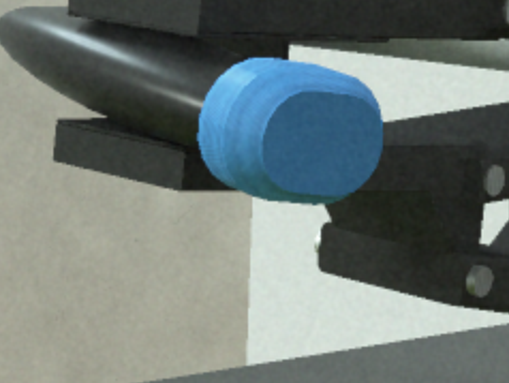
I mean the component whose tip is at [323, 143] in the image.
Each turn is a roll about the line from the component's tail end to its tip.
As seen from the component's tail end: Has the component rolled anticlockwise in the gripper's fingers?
Yes
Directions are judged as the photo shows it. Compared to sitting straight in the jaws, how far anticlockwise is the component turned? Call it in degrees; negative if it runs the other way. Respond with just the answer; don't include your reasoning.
-4
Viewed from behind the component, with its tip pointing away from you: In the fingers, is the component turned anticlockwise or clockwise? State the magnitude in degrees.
Anticlockwise, 4°
